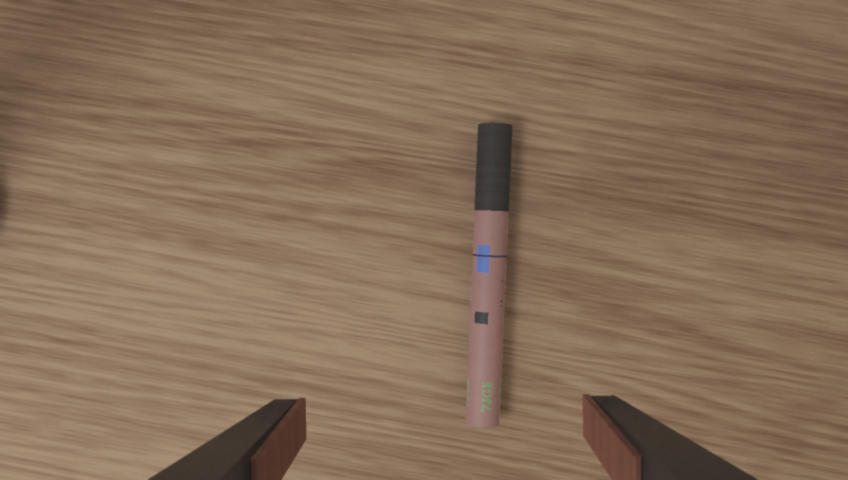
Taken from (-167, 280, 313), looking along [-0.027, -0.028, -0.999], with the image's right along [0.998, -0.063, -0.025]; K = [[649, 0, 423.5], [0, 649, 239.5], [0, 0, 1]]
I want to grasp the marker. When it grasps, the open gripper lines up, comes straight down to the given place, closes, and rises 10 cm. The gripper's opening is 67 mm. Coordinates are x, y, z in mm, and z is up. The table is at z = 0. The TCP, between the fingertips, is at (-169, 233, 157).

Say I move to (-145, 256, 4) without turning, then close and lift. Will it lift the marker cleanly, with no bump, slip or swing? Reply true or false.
true
